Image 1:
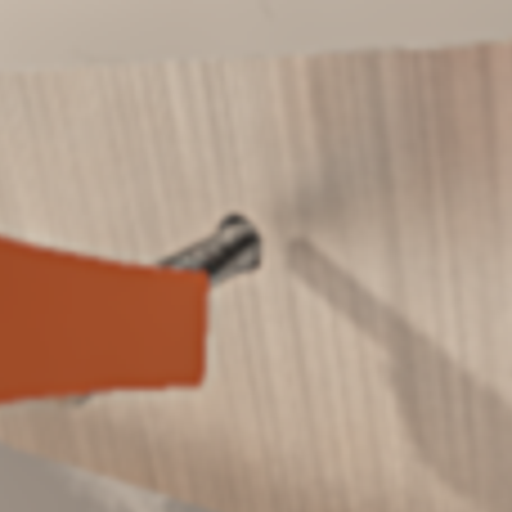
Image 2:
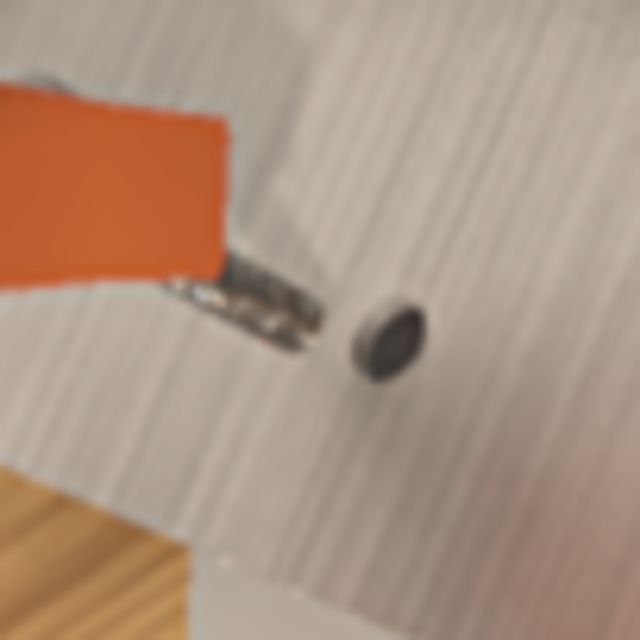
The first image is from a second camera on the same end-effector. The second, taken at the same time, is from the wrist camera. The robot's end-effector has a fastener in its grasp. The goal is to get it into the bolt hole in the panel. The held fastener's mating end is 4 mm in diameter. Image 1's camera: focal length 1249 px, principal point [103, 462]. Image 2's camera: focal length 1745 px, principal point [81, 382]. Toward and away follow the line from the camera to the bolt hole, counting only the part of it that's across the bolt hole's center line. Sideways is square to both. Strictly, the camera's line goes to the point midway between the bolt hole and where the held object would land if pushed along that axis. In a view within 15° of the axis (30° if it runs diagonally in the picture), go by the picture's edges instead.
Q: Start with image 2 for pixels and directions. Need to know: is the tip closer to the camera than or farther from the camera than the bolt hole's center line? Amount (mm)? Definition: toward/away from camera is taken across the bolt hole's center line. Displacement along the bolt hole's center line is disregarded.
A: Farther, 3.6 mm
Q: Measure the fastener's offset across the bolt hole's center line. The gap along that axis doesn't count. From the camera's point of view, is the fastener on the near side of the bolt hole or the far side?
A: The far side.
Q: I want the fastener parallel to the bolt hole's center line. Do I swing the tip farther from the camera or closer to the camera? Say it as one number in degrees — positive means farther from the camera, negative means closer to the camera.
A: +4
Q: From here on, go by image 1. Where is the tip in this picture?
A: [246, 243]
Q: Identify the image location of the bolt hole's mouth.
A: [239, 243]
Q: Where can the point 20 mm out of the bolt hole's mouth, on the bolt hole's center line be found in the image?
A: [72, 325]
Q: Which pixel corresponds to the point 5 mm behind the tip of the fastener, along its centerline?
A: [208, 263]
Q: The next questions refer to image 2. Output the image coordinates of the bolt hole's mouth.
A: [388, 339]
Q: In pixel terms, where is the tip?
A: [302, 328]
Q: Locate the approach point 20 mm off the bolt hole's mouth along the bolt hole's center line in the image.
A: [165, 195]
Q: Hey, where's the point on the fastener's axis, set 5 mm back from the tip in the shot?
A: [245, 295]
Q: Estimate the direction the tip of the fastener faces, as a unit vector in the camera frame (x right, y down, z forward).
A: [0.74, 0.37, 0.56]
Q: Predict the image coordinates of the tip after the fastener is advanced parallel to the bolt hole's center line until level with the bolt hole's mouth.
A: [333, 347]
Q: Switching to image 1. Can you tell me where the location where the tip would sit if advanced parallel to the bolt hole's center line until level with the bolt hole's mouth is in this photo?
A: [270, 231]
